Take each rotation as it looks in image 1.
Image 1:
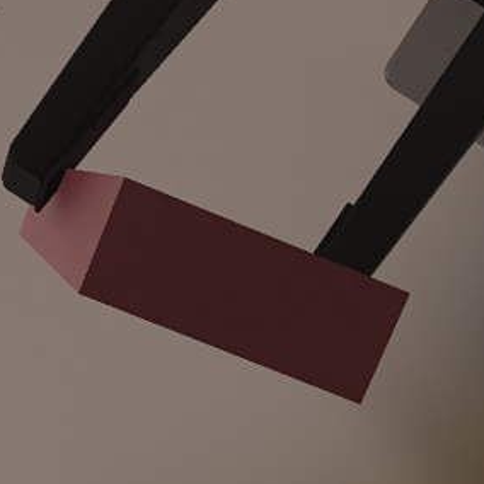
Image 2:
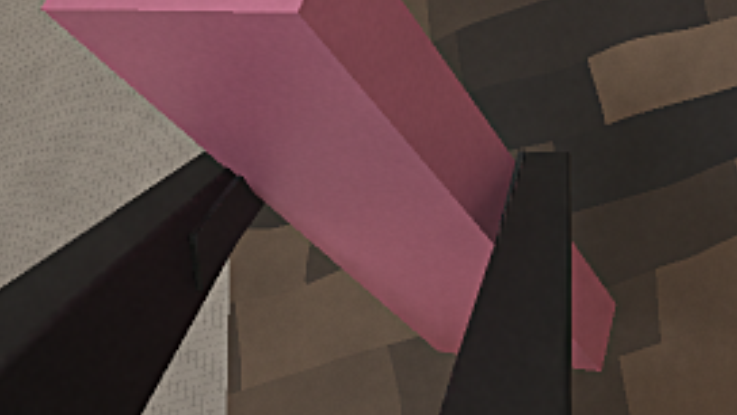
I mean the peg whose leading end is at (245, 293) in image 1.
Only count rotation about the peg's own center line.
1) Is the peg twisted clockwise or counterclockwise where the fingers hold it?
counterclockwise
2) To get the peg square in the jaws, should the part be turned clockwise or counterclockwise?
clockwise
